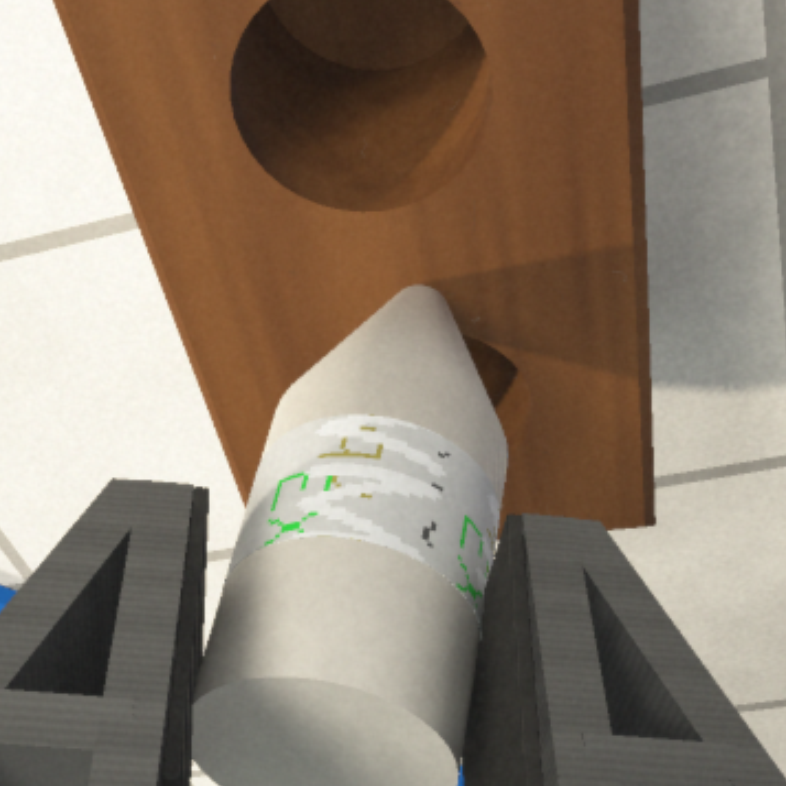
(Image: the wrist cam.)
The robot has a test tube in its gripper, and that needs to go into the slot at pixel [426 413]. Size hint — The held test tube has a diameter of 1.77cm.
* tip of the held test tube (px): (421, 307)
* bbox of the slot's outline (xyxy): [321, 330, 532, 486]
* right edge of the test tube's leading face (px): (448, 310)
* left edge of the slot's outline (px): (321, 410)
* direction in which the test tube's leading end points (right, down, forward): [0.18, -0.81, 0.56]
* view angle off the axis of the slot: 43 deg

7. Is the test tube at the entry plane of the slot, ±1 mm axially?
yes
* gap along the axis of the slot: 0.4 mm
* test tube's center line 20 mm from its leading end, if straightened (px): (413, 488)
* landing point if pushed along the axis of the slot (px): (421, 304)

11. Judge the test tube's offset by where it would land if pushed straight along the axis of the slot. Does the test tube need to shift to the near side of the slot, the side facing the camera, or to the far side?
far

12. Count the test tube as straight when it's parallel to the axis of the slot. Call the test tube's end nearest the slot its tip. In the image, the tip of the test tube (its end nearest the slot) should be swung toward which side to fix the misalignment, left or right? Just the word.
left

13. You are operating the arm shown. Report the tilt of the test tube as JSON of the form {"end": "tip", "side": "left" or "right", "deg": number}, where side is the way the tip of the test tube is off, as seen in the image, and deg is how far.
{"end": "tip", "side": "right", "deg": 7}

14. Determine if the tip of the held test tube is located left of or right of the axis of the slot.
left

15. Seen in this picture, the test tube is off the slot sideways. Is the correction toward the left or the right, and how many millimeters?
Toward the right, 0.8 mm

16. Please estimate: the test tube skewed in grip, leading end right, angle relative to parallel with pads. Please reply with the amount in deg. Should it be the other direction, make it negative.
9
